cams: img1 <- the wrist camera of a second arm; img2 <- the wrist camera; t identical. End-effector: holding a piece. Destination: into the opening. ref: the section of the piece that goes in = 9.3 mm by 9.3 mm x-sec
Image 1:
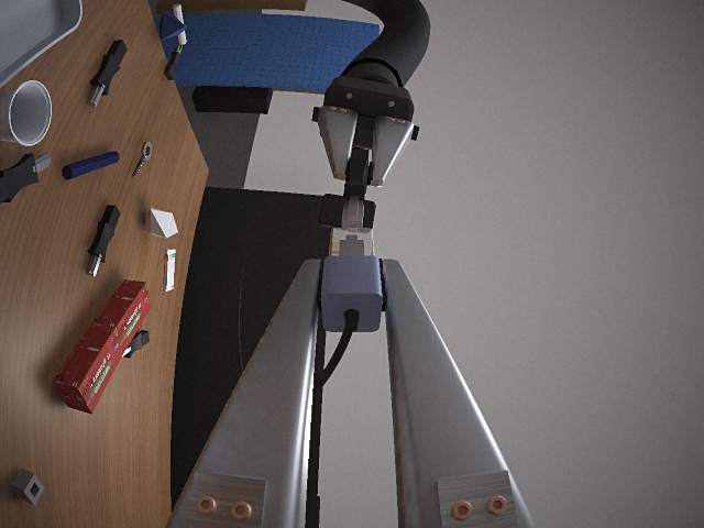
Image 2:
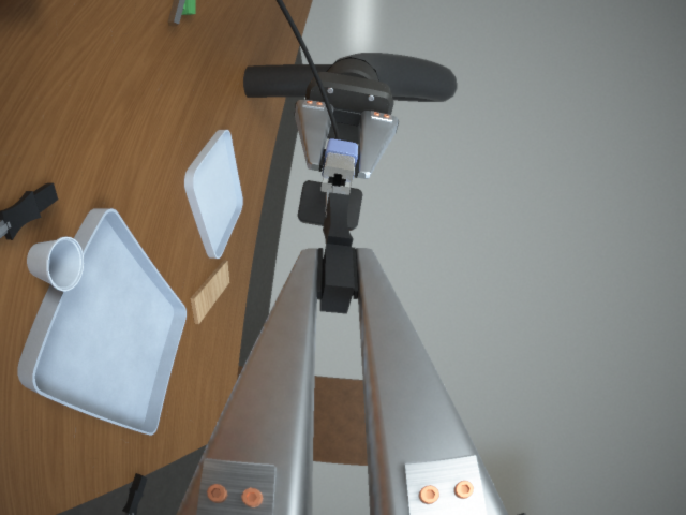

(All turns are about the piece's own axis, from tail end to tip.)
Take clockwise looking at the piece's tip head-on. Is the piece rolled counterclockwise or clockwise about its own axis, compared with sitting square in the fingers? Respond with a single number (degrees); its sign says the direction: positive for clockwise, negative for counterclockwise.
-10
